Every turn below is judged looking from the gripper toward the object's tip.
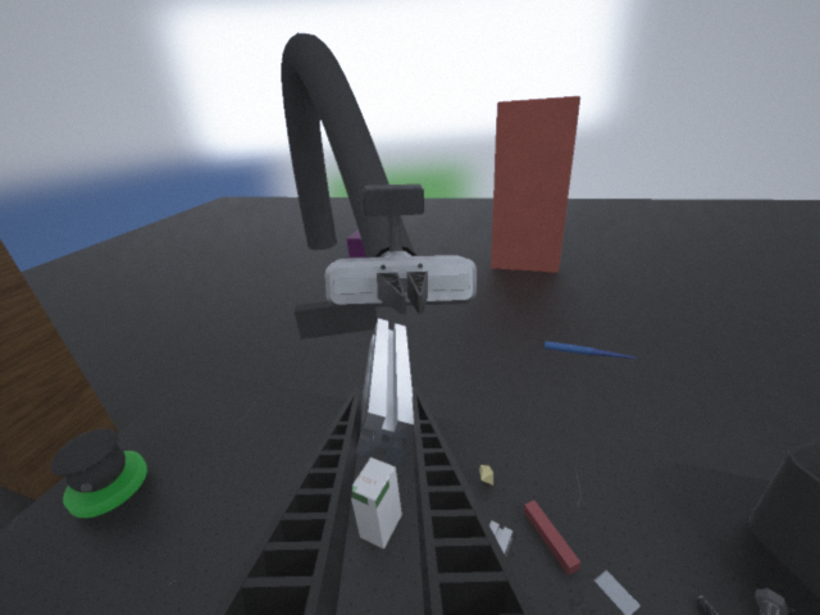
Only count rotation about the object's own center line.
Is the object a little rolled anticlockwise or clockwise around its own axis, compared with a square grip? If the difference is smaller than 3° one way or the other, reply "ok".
clockwise

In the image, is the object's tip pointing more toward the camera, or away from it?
away

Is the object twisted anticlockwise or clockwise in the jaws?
clockwise
